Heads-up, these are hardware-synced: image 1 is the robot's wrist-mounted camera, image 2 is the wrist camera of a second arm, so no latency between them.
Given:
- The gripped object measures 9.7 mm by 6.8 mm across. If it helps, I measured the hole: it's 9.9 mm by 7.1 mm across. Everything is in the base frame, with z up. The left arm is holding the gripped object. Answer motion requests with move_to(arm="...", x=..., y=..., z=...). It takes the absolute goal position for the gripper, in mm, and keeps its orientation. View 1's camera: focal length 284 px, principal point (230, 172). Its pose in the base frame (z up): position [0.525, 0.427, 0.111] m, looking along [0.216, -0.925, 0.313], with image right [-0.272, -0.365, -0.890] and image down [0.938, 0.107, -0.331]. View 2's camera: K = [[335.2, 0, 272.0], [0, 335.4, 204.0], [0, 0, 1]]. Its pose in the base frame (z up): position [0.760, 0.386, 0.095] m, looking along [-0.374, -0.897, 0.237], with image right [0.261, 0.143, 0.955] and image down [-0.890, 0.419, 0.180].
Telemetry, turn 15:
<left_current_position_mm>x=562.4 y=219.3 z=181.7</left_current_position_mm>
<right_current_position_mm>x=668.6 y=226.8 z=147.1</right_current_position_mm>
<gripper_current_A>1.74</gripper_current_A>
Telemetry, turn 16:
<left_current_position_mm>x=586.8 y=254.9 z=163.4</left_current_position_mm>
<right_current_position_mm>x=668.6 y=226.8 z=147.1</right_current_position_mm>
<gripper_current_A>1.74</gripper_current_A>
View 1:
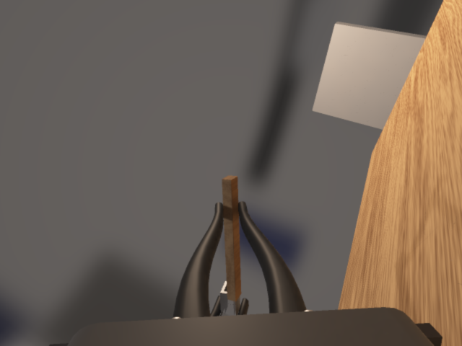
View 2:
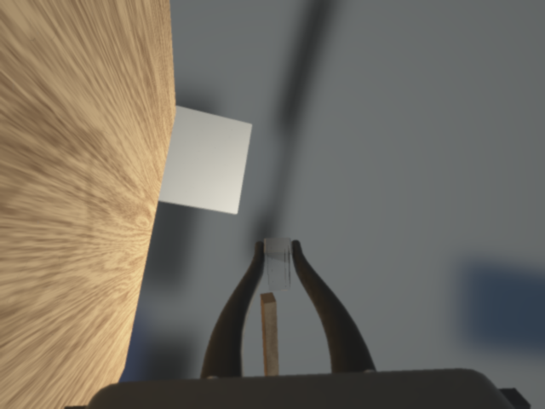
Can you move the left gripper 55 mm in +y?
move_to(arm="left", x=586.8, y=309.9, z=163.4)
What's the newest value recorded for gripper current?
1.74 A
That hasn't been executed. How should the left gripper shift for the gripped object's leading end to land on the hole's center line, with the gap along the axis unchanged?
move_to(arm="left", x=587.5, y=245.1, z=171.0)
